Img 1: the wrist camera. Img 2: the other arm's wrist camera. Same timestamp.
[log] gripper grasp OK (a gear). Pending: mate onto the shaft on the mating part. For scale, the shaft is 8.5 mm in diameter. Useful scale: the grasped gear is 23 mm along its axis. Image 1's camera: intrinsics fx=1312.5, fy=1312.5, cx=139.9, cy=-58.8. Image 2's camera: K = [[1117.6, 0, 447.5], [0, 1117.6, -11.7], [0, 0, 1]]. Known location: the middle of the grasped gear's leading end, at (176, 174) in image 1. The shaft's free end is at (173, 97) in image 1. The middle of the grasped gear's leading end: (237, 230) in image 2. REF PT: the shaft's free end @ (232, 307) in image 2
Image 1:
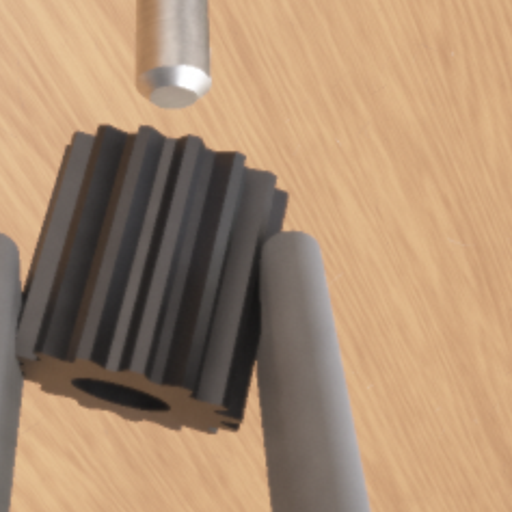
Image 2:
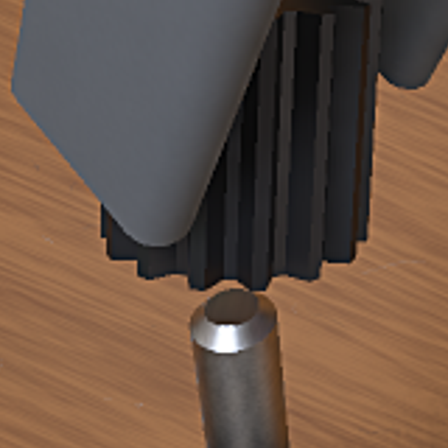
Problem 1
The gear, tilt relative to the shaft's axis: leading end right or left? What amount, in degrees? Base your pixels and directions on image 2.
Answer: Left, 8°

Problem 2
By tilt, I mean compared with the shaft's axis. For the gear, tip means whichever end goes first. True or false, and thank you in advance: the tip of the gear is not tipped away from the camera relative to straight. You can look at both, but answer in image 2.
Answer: True

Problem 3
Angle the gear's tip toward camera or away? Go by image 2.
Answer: away

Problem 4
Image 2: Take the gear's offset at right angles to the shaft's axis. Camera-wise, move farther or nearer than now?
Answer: Farther

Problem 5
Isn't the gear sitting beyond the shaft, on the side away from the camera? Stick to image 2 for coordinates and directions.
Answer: No

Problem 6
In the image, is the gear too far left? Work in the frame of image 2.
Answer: No

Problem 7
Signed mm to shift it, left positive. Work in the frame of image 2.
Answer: 1.3 mm
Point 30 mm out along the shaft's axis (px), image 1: (178, 366)
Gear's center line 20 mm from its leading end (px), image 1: (128, 363)
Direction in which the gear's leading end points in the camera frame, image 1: [0.25, -0.84, 0.49]
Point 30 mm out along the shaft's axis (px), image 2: (200, 37)
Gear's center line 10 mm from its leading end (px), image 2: (240, 127)
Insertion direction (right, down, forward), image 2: [0.00, 0.89, 0.45]
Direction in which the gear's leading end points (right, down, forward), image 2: [-0.07, 0.98, 0.20]
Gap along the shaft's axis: 10.6 mm
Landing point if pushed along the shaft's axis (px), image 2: (246, 318)
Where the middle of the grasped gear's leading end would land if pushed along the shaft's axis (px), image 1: (174, 87)
